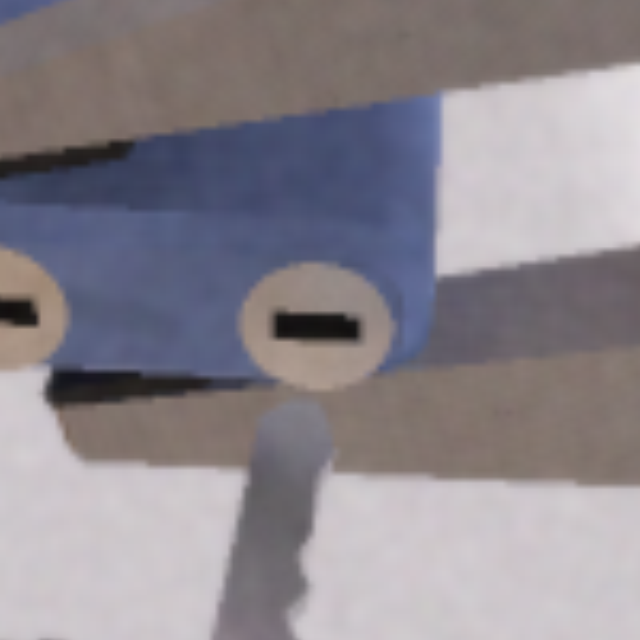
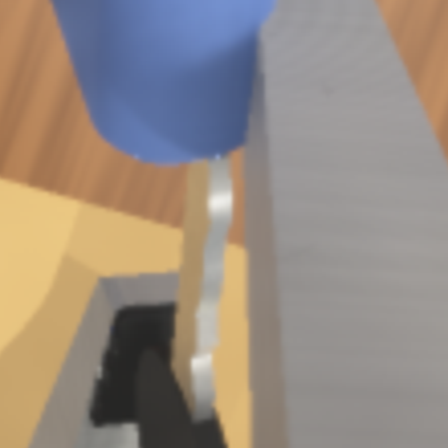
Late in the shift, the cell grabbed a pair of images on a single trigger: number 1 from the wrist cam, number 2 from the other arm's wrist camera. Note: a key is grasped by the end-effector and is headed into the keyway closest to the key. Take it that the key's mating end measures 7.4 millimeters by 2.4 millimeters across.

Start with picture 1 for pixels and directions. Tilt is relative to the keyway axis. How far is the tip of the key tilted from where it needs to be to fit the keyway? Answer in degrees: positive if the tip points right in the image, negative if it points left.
+2°

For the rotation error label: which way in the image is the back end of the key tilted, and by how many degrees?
Left, 2°

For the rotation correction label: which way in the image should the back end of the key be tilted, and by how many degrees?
Right, 2°

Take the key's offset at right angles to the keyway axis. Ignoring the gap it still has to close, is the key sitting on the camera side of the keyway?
No
